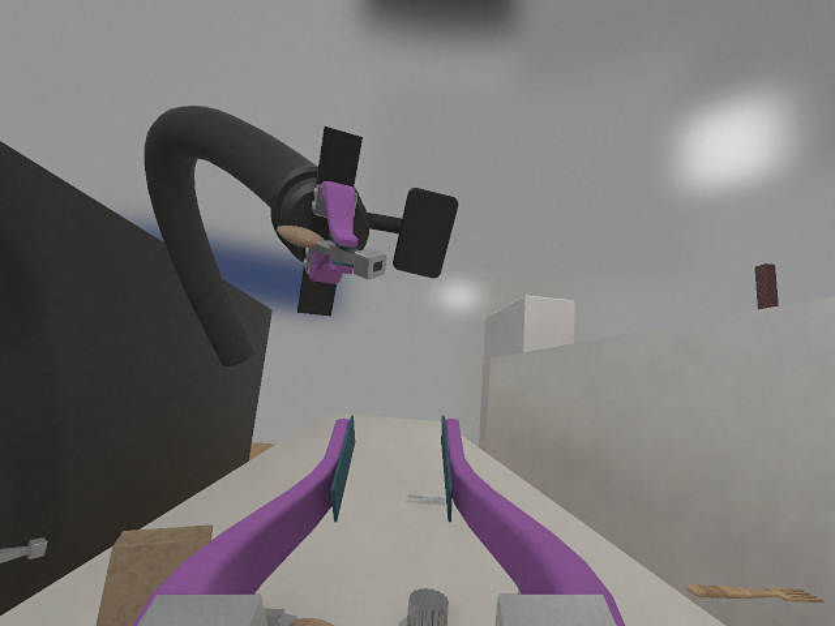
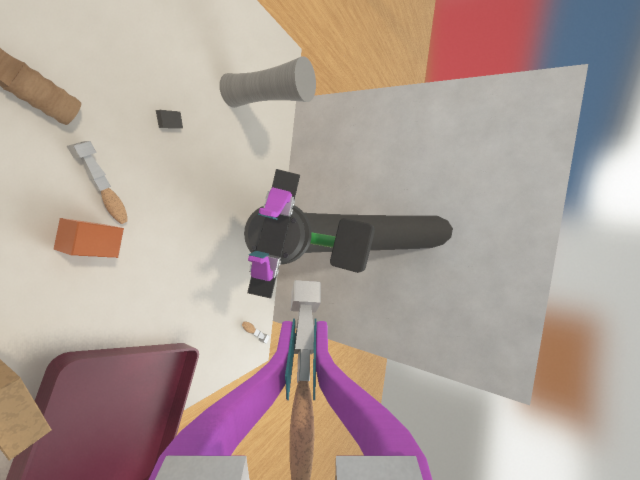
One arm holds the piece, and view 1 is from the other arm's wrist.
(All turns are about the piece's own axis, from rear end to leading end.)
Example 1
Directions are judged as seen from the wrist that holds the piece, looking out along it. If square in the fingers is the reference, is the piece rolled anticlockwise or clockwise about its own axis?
Clockwise
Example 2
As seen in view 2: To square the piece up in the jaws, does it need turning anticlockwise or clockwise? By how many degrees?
10° anticlockwise
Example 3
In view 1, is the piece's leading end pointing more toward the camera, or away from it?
Toward
